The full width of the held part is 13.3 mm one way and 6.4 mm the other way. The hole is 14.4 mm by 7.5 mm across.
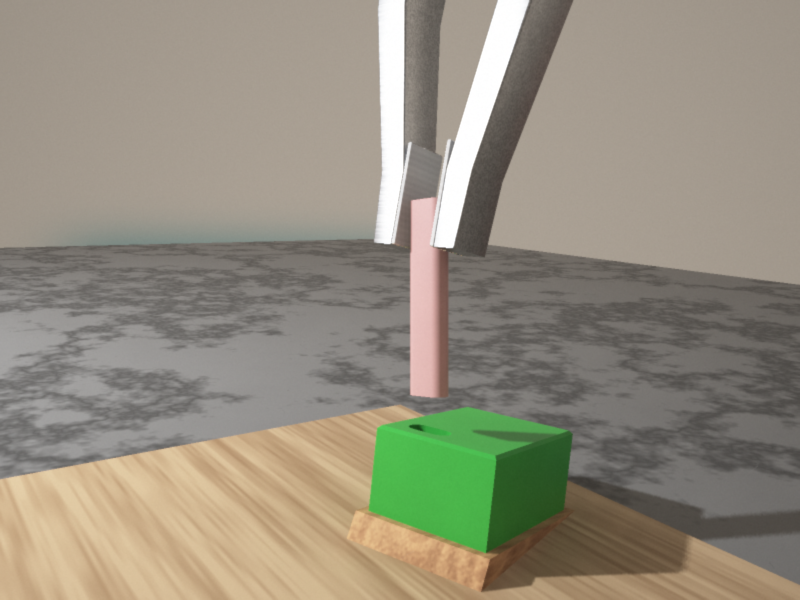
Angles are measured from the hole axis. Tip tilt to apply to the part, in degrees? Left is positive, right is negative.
+6°
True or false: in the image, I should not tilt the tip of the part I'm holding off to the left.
False
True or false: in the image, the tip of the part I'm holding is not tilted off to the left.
True
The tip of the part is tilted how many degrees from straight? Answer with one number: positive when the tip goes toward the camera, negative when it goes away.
+4°
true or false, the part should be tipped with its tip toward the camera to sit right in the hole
false
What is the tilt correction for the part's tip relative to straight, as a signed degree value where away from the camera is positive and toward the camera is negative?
+4°
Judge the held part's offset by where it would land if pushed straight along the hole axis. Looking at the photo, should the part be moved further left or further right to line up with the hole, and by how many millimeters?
Further right, 1.3 mm
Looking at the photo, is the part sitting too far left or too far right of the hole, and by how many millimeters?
Too far left, 1.3 mm
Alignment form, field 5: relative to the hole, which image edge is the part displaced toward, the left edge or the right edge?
Left edge
